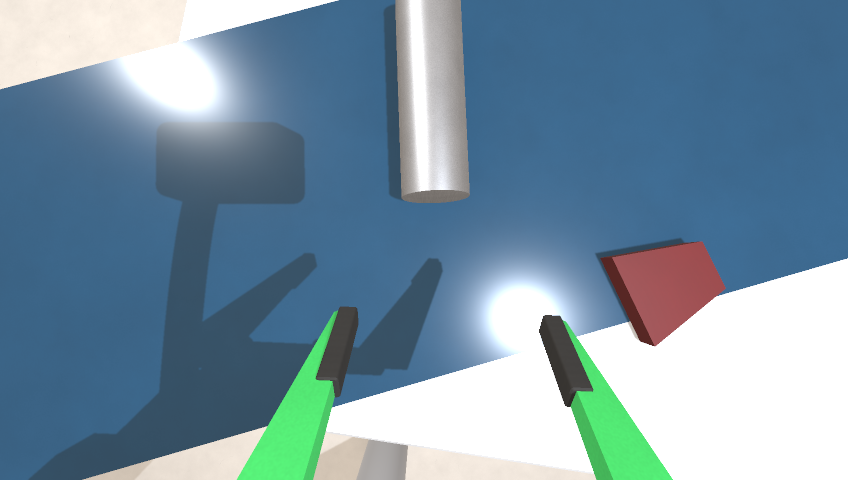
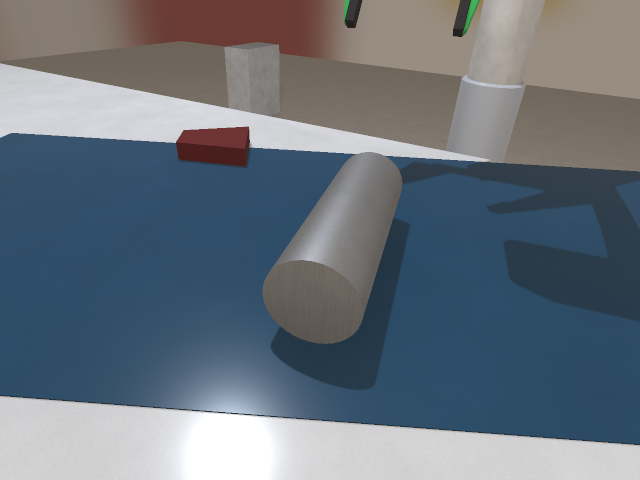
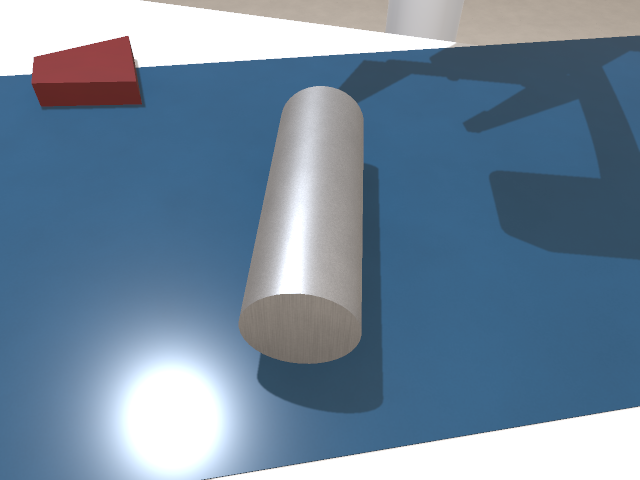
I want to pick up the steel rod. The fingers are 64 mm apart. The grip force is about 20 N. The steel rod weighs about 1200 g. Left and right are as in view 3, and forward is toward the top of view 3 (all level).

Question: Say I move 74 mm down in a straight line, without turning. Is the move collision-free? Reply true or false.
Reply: true
